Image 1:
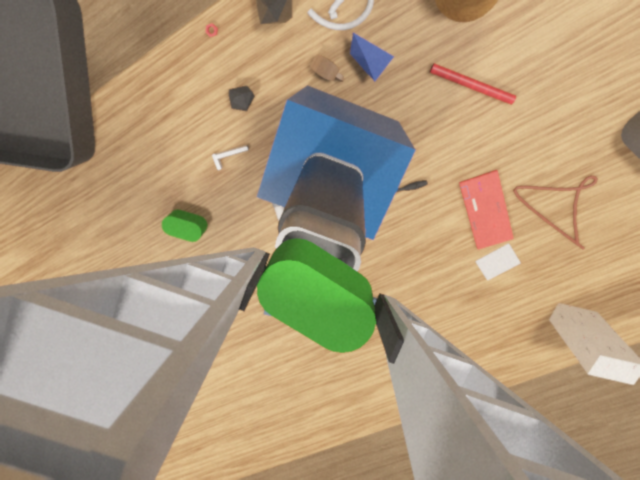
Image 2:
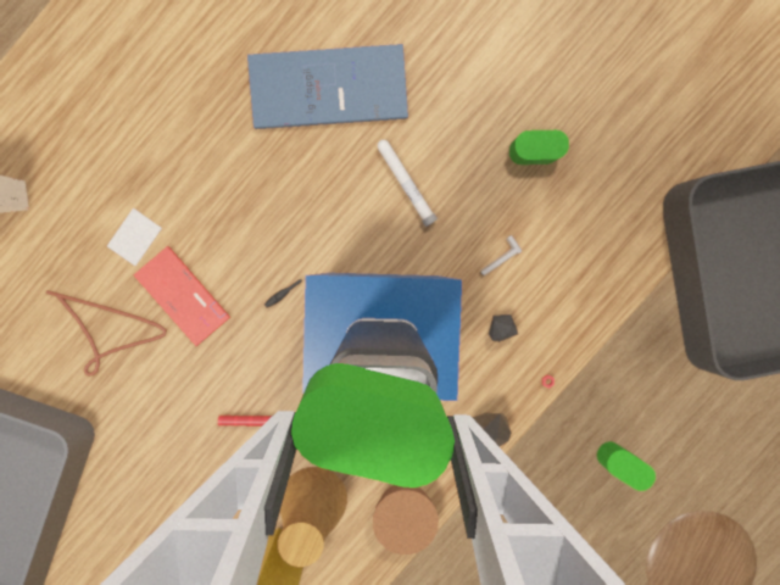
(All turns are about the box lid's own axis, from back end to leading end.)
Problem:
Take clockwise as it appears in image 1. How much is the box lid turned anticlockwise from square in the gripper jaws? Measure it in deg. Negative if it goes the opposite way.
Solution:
-13
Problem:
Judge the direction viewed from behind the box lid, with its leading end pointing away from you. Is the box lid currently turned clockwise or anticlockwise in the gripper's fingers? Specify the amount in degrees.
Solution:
13 degrees clockwise
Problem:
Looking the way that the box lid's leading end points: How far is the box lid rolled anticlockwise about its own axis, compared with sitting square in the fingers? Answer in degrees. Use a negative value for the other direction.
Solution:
-13
